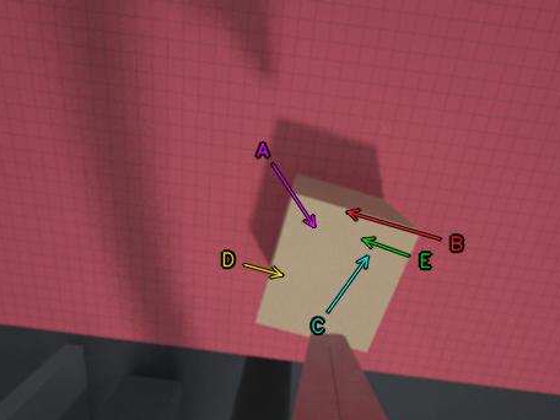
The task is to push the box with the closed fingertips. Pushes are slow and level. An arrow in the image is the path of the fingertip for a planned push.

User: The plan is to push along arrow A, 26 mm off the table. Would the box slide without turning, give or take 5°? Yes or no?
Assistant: No
